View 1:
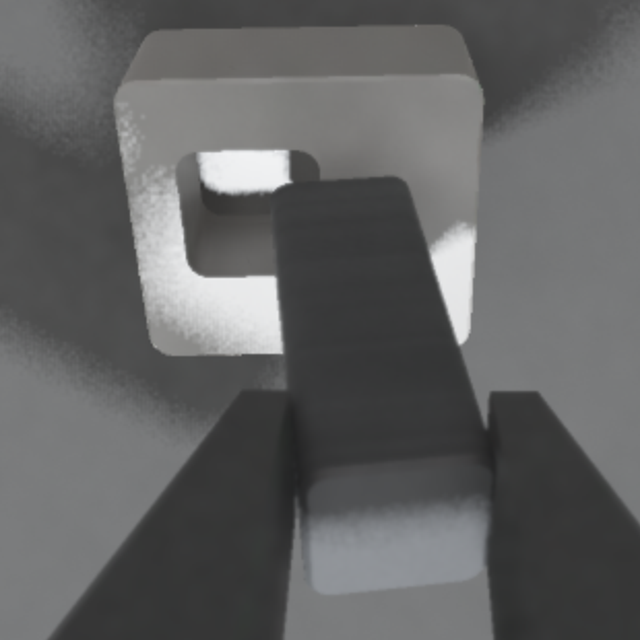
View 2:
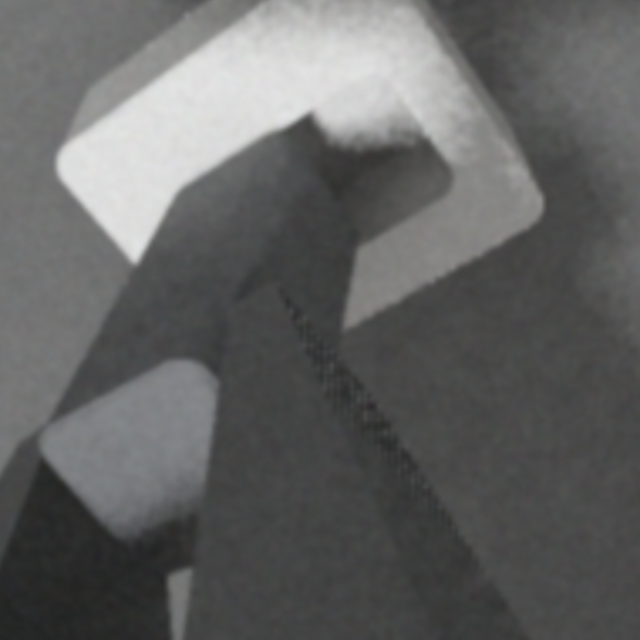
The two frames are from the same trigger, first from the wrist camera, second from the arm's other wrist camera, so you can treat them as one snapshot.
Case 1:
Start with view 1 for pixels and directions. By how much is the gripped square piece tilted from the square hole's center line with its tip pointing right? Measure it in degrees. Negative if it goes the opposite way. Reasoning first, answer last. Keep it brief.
Tip at (340, 236)
50 mm back along its center line: (393, 502)
If it were straight, that would be at (344, 471)
The difference has a component of 53.6 px right
At about 9.82 px/mm, that's 53.6 / 9.82 = 5.5 mm
Its back end leans asin(5.5 / 50) = 6° that way, so its tip points left
=> -6
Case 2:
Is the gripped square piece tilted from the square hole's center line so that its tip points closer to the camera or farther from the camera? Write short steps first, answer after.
If it were straight, the gripped square piece would be seen about 28° from end-on
It's seen about 34° from end-on
Its back end leans 34 - 28 = 6° farther from the camera, so its tip points closer to the camera
=> closer
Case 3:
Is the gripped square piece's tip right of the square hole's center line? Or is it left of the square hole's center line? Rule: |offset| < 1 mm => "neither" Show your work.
Tip at (340, 236), square hole at (251, 216)
Gap along the axis ≈ 2.9 mm
Pushed straight in, it lands at (340, 226)
Its miss has a component of 89.3 px right
Scale that way ≈ 6.97 px/mm
Offset = 89.3 / 6.97 = 12.8 mm
=> right
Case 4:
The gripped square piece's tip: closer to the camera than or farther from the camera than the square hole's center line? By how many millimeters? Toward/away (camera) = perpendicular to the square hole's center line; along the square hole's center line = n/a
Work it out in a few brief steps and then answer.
View 1: tip at (340, 236), square hole at (251, 216)
View 2: tip at (265, 219), square hole at (354, 169)
Let g be the gap along the axis, d the offset away from view 1's camera, and s the offset to the right in view 1
s ≈ 12.8 mm
In view 1 it looks 0.7 mm out along the axis: 0.46 g + 0.88 d - 0.09 s = 0.7
In view 2 it looks 4.8 mm out along the axis: 0.41 g - 0.85 d + 0.32 s = 4.8
Solving: g = 2.9 mm, d = 0.6 mm
=> 0.6 mm farther
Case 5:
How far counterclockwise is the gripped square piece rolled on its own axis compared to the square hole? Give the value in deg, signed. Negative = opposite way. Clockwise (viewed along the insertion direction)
0
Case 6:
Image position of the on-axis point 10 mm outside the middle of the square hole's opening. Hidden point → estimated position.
(246, 250)
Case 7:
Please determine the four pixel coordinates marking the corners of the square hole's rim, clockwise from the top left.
(172, 152), (319, 149), (324, 275), (188, 278)
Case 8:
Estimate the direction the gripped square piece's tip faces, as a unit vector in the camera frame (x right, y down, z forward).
[-0.13, -0.62, 0.77]
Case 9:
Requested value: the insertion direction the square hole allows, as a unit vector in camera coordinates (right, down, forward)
[-0.03, -0.55, 0.84]
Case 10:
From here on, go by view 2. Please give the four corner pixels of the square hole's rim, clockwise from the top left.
(245, 152), (378, 64), (464, 185), (332, 264)
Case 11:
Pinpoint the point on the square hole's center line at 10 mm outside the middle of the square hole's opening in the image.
(358, 203)
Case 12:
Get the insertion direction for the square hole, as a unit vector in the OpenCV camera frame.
[0.10, -0.50, 0.86]
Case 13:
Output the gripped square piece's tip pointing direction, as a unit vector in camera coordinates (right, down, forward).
[0.23, -0.47, 0.85]
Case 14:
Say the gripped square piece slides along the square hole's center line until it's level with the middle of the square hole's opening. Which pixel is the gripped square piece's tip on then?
(265, 209)
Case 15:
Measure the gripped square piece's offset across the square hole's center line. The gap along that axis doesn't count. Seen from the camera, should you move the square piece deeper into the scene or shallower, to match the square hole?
Shallower
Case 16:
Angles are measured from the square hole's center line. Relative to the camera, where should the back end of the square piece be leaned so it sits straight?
Away from the camera
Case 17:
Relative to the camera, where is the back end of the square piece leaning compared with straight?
Toward the camera
